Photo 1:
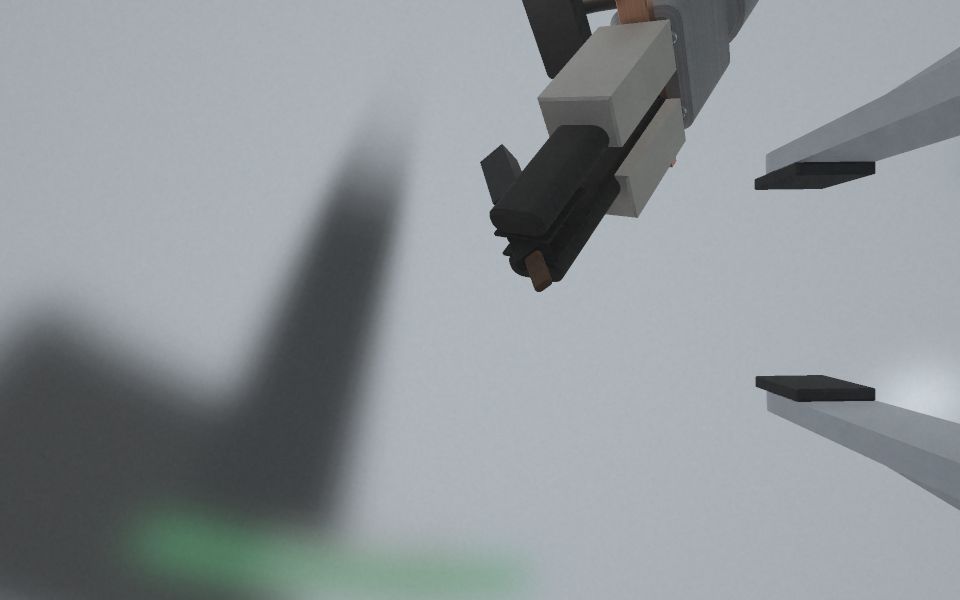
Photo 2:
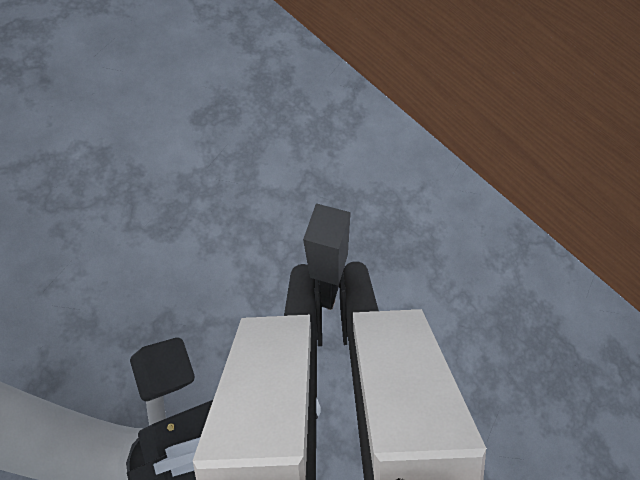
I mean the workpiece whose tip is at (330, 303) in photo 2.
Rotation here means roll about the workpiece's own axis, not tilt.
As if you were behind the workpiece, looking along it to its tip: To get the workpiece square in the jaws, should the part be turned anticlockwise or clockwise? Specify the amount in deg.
Anticlockwise, 20°

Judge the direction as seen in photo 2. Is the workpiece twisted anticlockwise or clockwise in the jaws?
Clockwise

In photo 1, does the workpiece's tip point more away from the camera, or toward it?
Toward

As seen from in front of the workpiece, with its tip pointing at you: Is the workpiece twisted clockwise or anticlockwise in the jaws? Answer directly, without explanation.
Anticlockwise
